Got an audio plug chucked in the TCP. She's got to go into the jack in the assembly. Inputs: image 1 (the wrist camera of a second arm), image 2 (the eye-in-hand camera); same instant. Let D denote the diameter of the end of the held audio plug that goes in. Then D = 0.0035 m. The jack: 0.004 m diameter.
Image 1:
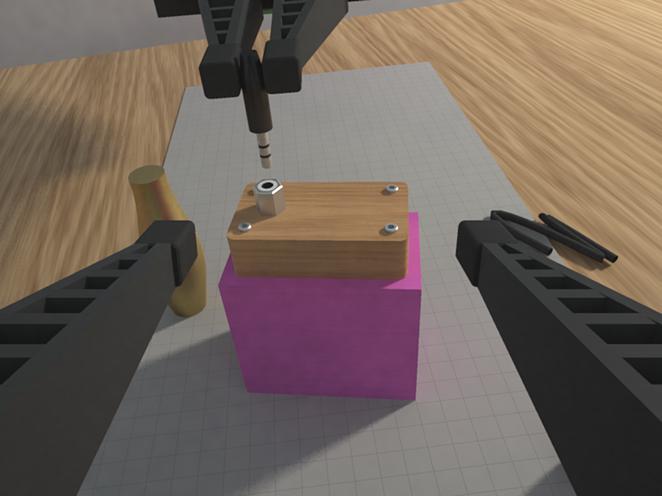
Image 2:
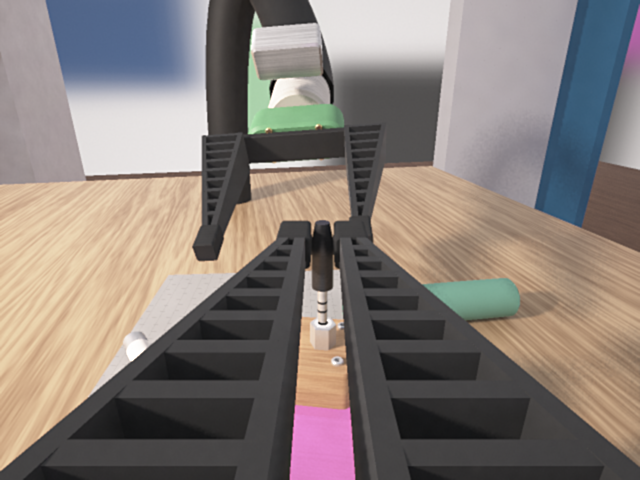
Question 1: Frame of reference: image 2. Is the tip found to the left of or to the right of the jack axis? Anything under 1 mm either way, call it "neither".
neither
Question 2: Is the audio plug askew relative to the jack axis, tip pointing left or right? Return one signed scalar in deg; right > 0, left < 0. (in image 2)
0.0
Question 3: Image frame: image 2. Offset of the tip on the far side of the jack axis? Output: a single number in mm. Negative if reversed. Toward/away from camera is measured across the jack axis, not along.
-4.9
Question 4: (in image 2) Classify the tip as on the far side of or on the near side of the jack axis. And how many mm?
near side, 4.9 mm
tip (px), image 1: [267, 166]
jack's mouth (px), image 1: [267, 185]
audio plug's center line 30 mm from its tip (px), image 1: [252, 78]
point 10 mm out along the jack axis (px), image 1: [262, 158]
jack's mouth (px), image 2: [323, 322]
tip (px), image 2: [322, 320]
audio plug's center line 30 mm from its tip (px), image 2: [322, 244]
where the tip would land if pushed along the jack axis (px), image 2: [322, 330]
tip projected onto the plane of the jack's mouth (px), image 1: [269, 177]
